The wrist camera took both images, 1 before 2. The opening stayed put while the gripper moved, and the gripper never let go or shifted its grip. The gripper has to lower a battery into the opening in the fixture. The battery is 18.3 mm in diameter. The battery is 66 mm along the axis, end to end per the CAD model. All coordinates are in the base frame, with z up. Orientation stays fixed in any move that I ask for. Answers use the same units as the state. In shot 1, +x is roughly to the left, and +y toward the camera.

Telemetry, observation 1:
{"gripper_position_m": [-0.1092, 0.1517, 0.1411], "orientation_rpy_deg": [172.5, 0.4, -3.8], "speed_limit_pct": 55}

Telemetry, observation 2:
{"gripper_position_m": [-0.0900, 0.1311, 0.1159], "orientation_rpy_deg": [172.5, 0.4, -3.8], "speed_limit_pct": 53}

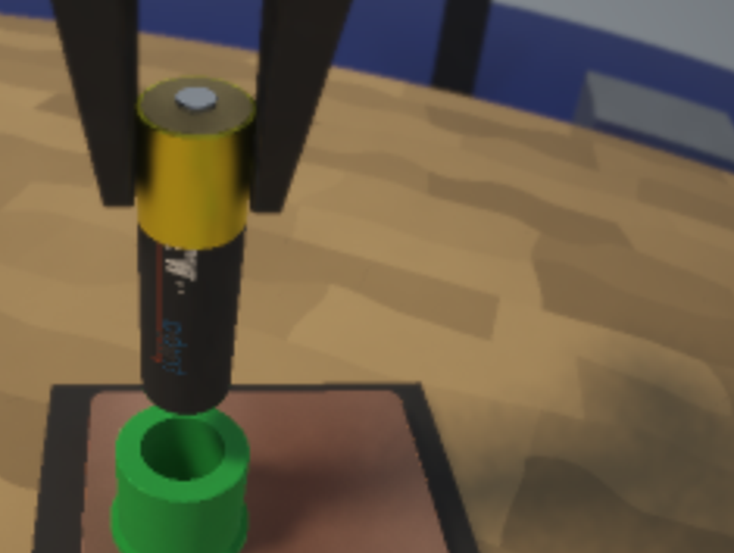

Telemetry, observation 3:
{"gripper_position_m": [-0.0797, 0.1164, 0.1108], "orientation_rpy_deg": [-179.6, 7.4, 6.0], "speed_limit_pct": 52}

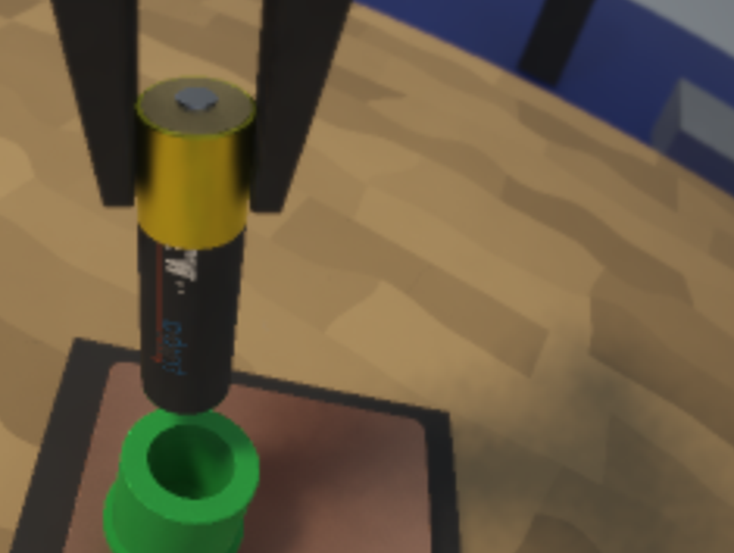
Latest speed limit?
52%
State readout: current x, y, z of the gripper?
[-0.0797, 0.1164, 0.1108]
